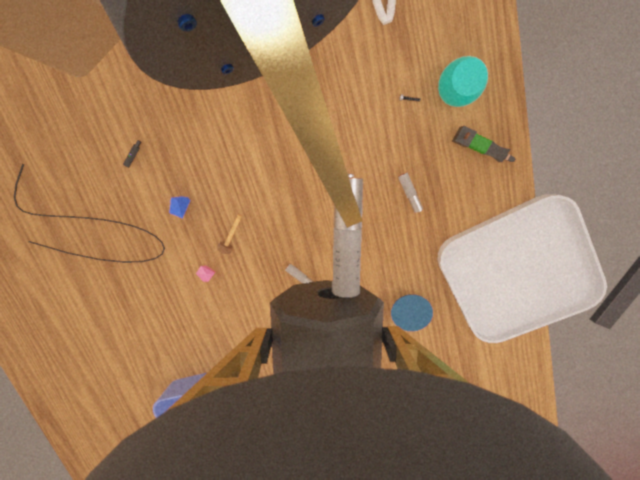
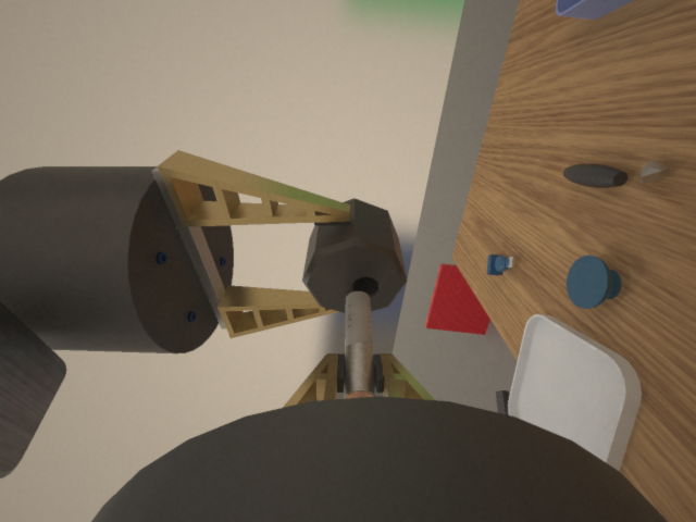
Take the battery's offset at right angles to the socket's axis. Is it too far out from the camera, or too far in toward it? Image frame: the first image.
Too far in toward the camera, 3 mm.
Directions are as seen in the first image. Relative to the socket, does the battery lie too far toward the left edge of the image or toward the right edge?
It lies too far toward the right edge.
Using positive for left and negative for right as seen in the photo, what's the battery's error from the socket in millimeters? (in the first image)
-6 mm
